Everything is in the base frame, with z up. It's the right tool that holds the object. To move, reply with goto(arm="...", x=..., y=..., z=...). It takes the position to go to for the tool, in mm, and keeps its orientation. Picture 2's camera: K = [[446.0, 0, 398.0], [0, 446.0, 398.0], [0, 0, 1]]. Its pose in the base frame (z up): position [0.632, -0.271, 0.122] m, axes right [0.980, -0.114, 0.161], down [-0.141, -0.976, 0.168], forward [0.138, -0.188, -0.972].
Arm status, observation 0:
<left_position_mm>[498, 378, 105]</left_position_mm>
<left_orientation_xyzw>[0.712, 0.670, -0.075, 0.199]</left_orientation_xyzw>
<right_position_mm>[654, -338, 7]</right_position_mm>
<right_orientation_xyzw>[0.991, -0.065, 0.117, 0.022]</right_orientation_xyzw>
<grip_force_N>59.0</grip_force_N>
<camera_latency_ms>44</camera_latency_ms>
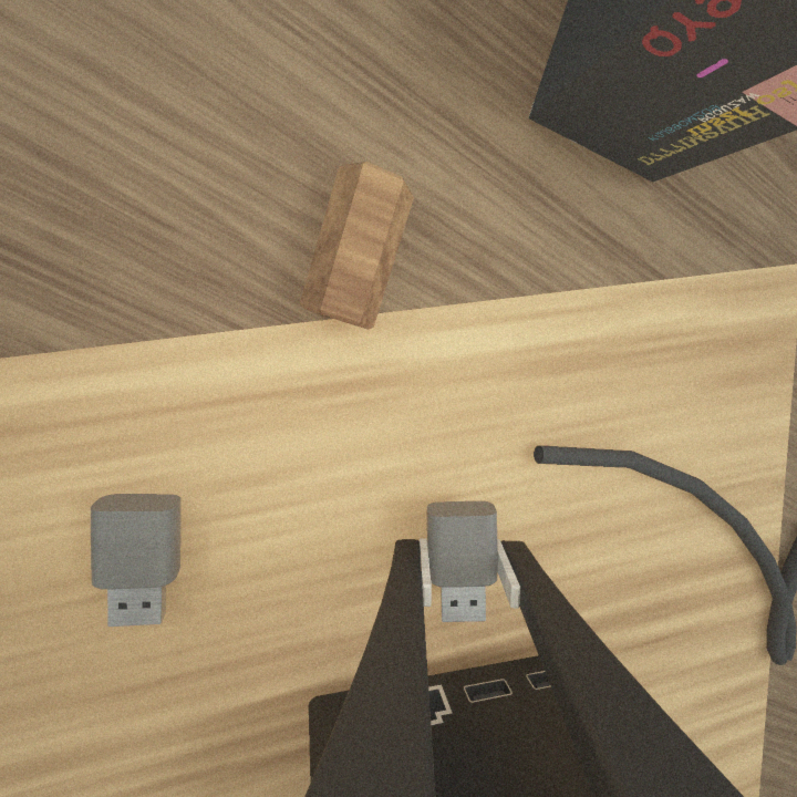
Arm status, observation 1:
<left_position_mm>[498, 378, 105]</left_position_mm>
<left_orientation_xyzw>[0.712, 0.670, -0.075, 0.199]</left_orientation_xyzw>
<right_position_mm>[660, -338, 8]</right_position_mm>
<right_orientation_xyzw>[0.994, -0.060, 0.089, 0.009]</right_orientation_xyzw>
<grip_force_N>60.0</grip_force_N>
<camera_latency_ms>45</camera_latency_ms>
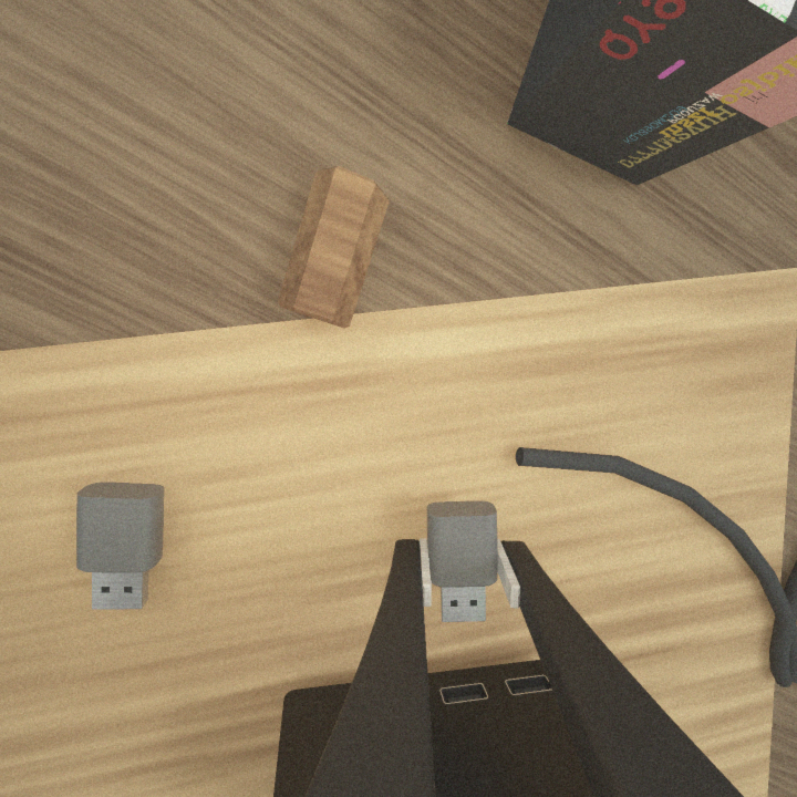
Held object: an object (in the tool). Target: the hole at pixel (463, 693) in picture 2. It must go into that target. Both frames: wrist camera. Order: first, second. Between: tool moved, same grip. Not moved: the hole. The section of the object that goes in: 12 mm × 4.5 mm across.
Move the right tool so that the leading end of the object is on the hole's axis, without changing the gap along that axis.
goto(arm="right", x=661, y=-338, z=8)
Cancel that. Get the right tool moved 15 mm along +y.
goto(arm="right", x=660, y=-323, z=8)
